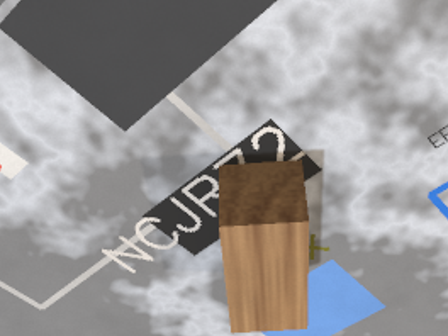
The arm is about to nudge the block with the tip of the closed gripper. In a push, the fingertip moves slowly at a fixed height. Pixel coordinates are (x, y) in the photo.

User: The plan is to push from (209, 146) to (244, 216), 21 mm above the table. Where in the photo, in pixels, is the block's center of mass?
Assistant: (264, 250)

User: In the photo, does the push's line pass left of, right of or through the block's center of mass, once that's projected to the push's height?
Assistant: Through it

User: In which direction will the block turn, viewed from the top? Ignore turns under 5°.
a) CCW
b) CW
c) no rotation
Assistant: c
